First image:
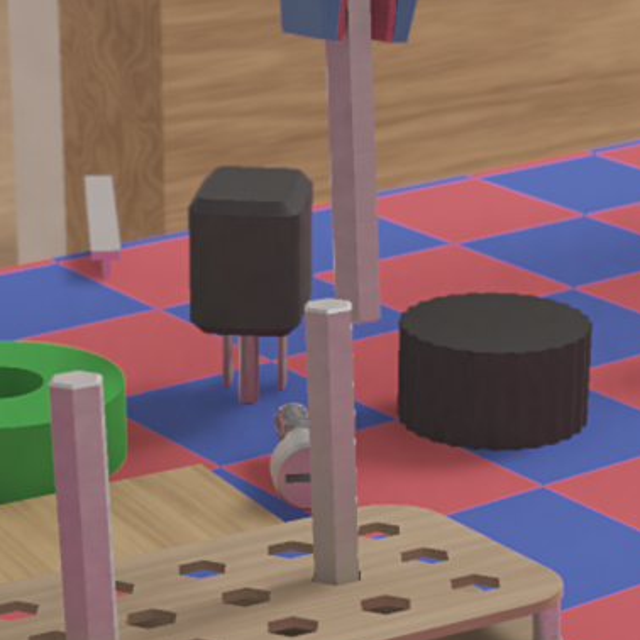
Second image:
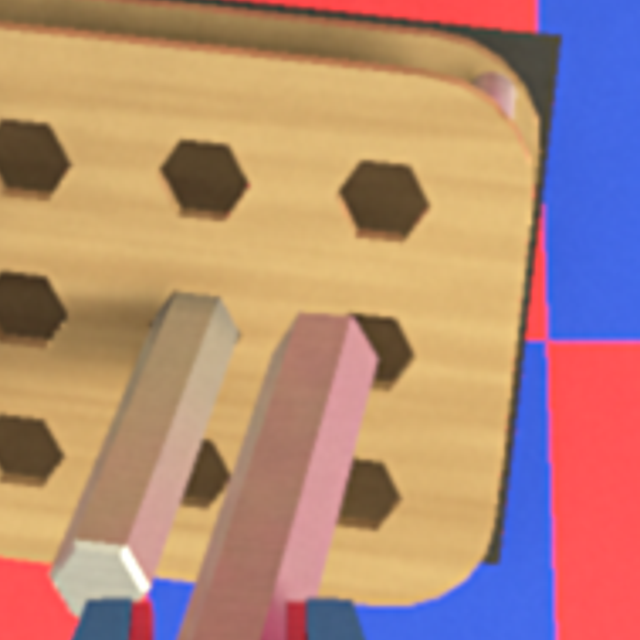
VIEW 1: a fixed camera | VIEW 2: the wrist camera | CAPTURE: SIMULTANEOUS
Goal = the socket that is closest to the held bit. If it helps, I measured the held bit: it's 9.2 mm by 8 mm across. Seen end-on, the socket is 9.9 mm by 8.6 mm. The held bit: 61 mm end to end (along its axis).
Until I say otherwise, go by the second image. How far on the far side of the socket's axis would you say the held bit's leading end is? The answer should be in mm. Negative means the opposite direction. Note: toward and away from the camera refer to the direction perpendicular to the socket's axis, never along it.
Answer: -3.3

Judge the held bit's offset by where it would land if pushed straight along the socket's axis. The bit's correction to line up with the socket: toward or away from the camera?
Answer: Away

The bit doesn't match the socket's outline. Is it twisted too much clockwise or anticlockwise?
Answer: anticlockwise

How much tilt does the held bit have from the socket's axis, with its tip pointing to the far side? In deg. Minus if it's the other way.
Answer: 0
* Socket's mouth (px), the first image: (376,530)
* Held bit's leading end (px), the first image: (358,318)
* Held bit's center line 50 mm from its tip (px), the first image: (348,44)
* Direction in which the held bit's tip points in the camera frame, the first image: [0.04, 0.95, 0.31]
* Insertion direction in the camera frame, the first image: [0.03, 0.95, 0.32]
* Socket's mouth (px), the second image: (382,201)
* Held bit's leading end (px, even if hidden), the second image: (325,352)
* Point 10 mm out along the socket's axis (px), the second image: (371,242)
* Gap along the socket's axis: 40.4 mm
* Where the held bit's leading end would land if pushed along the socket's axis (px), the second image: (377,169)
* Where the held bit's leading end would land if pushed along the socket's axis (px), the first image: (364,526)

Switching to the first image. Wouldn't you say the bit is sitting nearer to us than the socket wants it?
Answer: No

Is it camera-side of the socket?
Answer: No.
